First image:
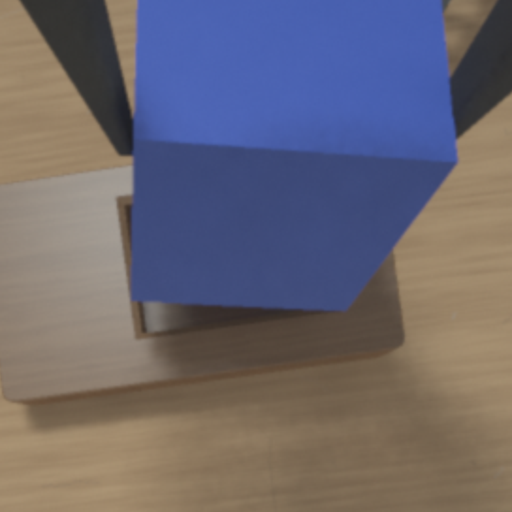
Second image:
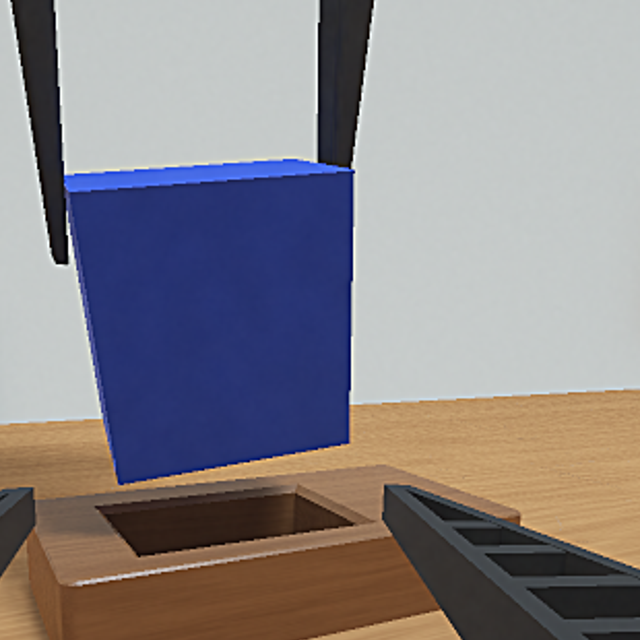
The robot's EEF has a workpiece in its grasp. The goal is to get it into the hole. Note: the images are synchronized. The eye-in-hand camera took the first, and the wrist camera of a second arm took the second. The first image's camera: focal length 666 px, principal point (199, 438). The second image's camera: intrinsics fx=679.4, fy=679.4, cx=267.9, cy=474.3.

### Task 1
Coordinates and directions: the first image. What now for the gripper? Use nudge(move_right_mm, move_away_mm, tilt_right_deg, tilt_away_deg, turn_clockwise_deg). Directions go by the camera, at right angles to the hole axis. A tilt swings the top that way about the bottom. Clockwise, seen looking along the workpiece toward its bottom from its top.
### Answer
nudge(-2.3, 2.5, -6, -15, -8)

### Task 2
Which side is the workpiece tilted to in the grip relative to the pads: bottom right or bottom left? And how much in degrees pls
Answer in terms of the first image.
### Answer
left, 7°

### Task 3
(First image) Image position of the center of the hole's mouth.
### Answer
(229, 253)

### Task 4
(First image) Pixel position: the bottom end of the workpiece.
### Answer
(238, 242)

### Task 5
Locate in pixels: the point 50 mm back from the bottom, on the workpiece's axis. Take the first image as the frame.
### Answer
(284, 98)

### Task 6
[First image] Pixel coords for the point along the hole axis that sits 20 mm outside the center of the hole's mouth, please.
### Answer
(230, 231)

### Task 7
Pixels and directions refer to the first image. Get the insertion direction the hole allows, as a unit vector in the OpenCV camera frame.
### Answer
[0.02, 0.00, 1.00]

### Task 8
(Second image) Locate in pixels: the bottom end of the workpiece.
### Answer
(220, 432)

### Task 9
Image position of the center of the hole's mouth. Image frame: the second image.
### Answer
(231, 514)

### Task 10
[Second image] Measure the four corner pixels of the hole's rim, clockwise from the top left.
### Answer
(103, 507), (294, 485), (366, 521), (142, 553)

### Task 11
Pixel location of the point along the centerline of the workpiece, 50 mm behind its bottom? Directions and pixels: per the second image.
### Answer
(202, 218)

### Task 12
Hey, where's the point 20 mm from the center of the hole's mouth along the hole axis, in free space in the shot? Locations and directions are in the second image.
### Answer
(230, 435)

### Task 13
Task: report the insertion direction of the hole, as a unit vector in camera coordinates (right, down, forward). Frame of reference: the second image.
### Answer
[-0.01, 0.97, 0.23]

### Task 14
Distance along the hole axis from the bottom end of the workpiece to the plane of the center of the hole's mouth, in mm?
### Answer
20 mm

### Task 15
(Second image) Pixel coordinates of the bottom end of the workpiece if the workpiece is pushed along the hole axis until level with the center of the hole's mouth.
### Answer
(220, 511)

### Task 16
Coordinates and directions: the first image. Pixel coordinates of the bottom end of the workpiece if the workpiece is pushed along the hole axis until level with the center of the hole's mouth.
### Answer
(236, 262)
